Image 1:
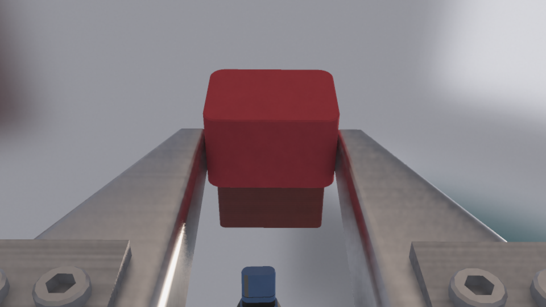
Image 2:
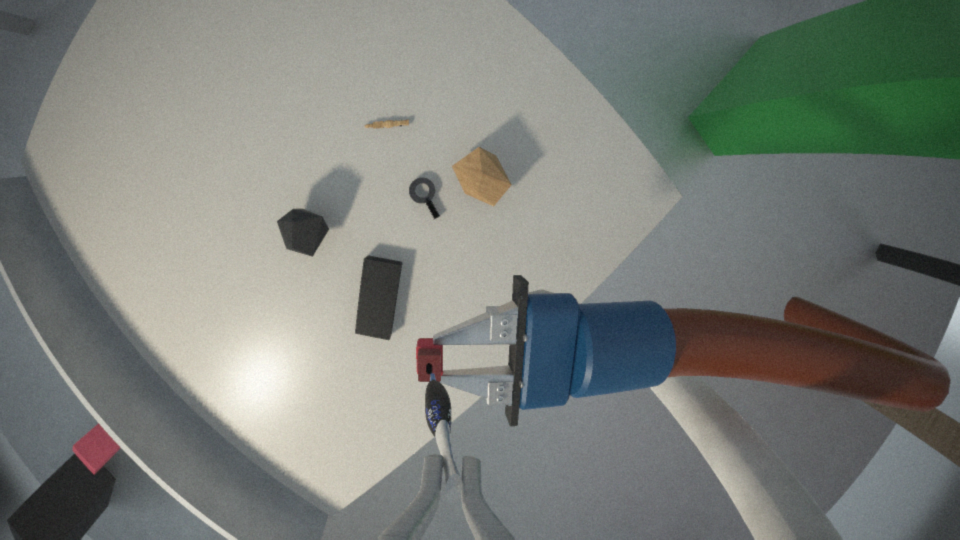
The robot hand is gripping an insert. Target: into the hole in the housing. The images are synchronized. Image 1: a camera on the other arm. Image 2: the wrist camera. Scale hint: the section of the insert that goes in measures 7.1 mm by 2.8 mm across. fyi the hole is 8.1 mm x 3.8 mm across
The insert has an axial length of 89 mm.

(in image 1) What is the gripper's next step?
Swing the insert's rear end 6 degrees further from the camera, pivoting on its tip. Roll it 3 degrees anticlockwise, as seen from its rear end. Move the insert 2.5 mm to the right and 2.3 mm further from the camera. Then slide it straight in.

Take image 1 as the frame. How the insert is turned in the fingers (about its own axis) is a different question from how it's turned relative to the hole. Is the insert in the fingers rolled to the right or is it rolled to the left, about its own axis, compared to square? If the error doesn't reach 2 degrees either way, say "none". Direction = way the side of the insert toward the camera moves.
none
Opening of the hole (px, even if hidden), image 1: (270, 202)
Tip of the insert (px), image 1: (258, 270)
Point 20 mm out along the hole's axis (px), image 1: (270, 273)
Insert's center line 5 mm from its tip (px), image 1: (258, 288)
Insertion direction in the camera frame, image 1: [0.01, -0.81, -0.59]
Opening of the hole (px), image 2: (429, 368)
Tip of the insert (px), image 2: (432, 378)
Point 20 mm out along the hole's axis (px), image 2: (428, 384)
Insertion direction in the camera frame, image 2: [-0.09, -0.22, 0.97]
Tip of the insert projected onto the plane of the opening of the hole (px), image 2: (432, 365)
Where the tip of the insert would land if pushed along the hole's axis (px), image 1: (257, 209)
